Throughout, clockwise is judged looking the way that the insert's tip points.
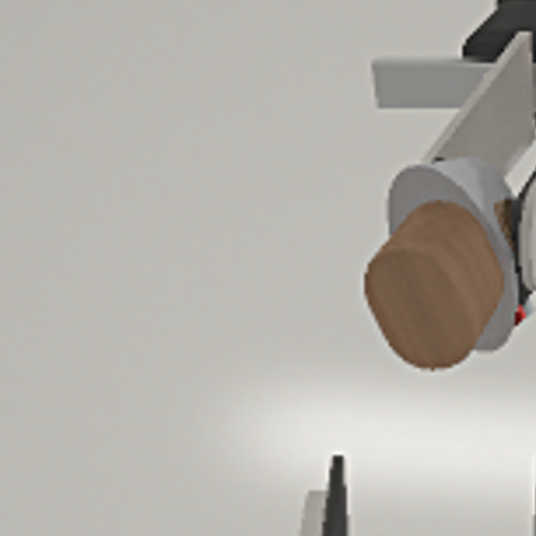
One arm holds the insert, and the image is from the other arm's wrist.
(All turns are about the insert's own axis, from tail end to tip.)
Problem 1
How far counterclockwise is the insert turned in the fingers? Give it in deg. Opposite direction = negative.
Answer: -21
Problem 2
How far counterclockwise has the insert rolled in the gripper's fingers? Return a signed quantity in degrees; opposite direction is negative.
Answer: -21
